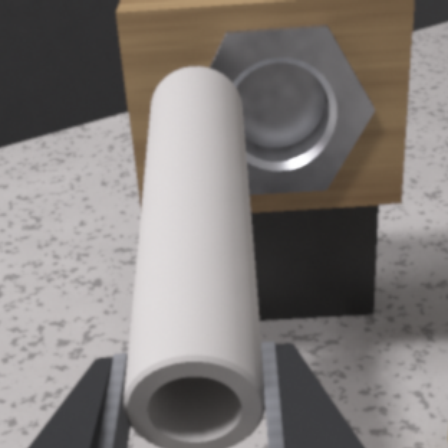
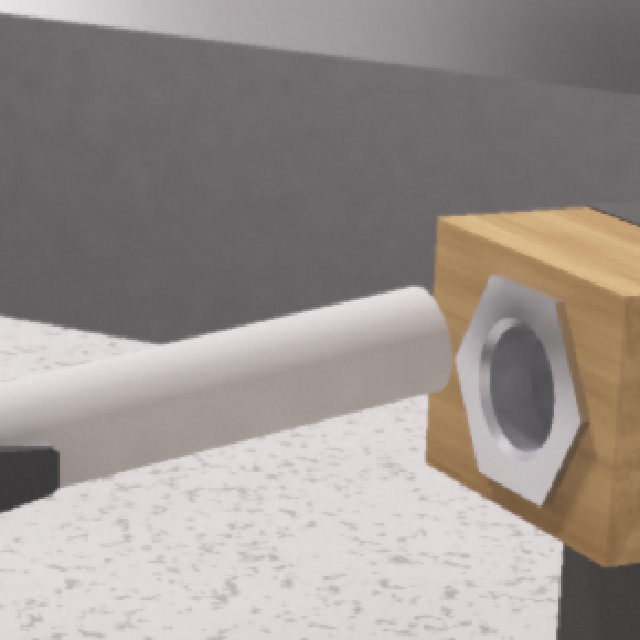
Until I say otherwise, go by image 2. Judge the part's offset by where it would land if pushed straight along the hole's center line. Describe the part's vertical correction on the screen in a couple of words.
Move it down

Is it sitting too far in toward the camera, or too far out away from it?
Too far out away from it

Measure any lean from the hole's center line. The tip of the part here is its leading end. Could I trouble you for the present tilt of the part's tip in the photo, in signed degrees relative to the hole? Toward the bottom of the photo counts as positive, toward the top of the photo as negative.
-7°

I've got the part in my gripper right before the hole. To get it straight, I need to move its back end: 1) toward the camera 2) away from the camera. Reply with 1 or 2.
1

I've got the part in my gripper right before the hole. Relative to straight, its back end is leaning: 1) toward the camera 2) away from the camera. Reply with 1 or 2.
2
